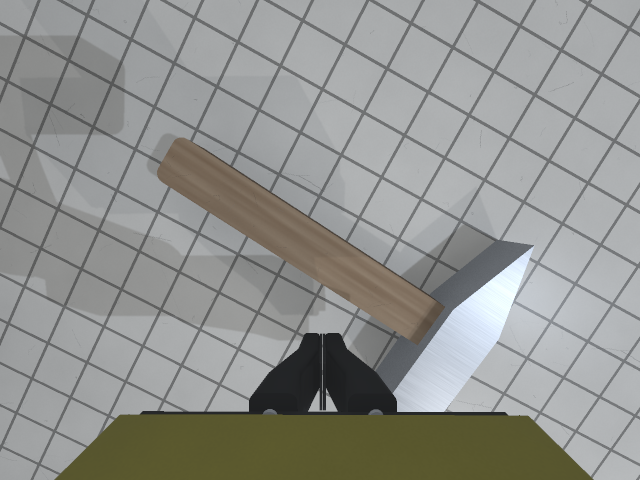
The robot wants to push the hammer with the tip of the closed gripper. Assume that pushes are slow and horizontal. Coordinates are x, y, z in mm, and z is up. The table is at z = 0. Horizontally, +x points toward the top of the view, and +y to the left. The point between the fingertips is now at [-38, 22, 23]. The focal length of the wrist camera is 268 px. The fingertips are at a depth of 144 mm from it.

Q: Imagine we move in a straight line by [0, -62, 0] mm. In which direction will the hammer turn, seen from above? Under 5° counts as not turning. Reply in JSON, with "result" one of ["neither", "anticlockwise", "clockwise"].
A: {"result": "anticlockwise"}

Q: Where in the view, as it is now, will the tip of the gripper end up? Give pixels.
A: [438, 354]

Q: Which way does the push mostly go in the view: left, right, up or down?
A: right

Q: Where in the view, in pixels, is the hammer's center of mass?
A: [430, 331]

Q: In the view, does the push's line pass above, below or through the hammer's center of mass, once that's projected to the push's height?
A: Below it

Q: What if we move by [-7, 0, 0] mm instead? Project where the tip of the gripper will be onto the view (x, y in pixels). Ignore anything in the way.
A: [322, 365]

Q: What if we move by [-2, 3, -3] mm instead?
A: [317, 353]
